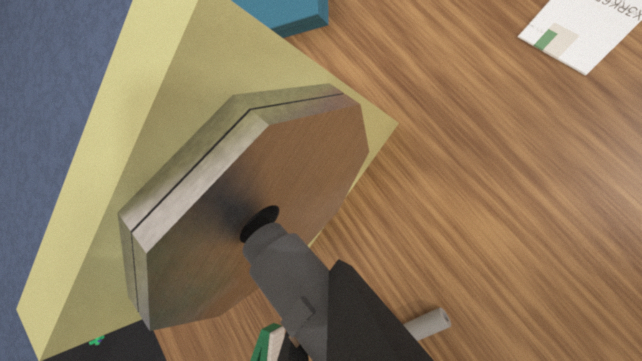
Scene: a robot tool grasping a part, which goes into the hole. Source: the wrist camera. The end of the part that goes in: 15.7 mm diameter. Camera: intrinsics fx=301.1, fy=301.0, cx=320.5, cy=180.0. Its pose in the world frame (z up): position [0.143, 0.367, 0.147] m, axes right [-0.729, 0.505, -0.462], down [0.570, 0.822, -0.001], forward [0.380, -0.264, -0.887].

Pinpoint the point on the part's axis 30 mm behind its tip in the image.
x=319, y=309
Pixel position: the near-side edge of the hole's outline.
x=253, y=216
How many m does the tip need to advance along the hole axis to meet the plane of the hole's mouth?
0.0036 m
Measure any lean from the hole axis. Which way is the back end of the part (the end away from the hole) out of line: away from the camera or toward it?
Toward it
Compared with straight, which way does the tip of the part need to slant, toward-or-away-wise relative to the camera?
Toward the camera
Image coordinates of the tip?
x=261, y=238
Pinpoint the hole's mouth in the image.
x=260, y=224
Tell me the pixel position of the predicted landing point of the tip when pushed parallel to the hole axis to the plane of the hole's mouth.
x=255, y=231
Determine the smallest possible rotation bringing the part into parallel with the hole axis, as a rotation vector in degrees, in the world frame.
[-4, -1, 1]
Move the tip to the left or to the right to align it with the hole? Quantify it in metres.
right, 0.0030 m
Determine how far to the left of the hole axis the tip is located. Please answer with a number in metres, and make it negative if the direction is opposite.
0.0030
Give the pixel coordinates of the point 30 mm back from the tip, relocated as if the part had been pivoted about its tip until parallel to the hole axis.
x=324, y=305
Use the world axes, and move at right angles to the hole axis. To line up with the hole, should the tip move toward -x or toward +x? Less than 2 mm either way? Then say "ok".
-x
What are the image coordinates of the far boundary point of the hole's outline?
x=266, y=231
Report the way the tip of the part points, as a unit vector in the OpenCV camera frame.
[-0.66, -0.62, 0.42]
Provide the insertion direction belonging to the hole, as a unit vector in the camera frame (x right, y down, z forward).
[-0.71, -0.61, 0.37]
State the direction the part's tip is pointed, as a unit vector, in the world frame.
[0.28, -0.96, -0.07]
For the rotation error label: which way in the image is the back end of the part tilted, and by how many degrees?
Left, 3°
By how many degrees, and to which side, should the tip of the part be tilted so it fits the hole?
3° to the left
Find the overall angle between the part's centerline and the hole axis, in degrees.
4°
